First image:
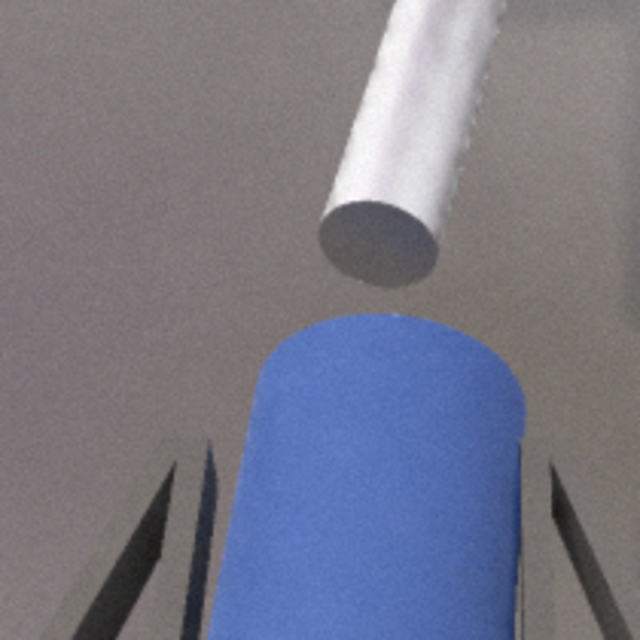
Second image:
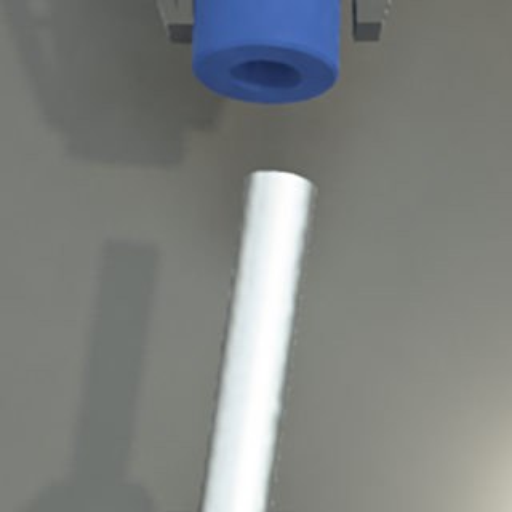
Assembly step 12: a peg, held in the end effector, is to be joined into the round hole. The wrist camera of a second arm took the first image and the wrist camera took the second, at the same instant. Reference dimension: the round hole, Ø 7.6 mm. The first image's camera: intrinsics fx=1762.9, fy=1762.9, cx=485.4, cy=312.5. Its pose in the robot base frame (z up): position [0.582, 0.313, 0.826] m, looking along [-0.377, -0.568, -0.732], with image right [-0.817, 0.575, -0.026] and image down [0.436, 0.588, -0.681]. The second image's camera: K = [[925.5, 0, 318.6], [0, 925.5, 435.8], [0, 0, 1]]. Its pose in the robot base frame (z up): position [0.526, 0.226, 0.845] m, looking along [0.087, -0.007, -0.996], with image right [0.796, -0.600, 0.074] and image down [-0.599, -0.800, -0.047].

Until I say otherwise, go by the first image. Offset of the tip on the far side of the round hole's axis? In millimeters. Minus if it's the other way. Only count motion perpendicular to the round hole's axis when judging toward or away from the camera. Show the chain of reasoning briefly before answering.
The first image: tip at [377, 244], round hole at [391, 401]
The second image: tip at [280, 184], round hole at [265, 76]
Let g be the gap along the axis, d the offset away from the first image's camera, and s the offset to the right in the first image
s ≈ -2.0 mm
In the first image it looks 9.2 mm out along the axis: 0.76 g - 0.65 d - 0.01 s = 9.2
In the second image it looks 10.1 mm out along the axis: 0.92 g + 0.39 d + 0.06 s = 10.1
Solving: g = 11.4 mm, d = -0.8 mm
=> -0.8
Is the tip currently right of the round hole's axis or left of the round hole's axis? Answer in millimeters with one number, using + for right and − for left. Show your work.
Tip at [377, 244], round hole at [391, 401]
Gap along the axis ≈ 11.4 mm
Pushed straight in, it lands at [357, 388]
Its miss has a component of 36.0 px left
Scale that way ≈ 18.13 px/mm
Offset = 36.0 / 18.13 = 2.0 mm
=> -2.0
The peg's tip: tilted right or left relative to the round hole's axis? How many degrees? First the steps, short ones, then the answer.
Tip at [377, 244]
20 mm back along its center line: [440, 38]
If it were straight, that would be at [407, 38]
The difference has a component of 32.6 px right
At about 14.9 px/mm, that's 32.6 / 14.9 = 2.2 mm
Its tail end leans asin(2.2 / 20) = 6° that way, so its tip points left
=> 6 degrees left
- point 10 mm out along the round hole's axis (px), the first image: [407, 274]
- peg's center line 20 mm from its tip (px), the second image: [253, 379]
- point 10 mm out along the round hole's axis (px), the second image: [262, 173]
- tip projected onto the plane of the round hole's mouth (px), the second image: [283, 73]
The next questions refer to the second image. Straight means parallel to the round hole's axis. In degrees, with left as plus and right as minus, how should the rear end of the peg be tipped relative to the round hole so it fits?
-6°
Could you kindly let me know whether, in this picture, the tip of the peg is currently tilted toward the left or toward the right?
The tip is tilted toward the right.
